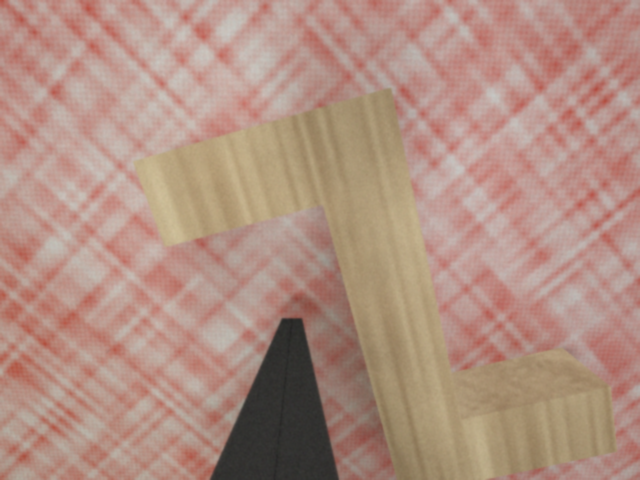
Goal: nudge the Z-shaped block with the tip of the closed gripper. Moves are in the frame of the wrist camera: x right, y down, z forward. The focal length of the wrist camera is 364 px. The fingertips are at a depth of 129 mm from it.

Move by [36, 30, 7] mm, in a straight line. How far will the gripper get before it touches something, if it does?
About 29 mm
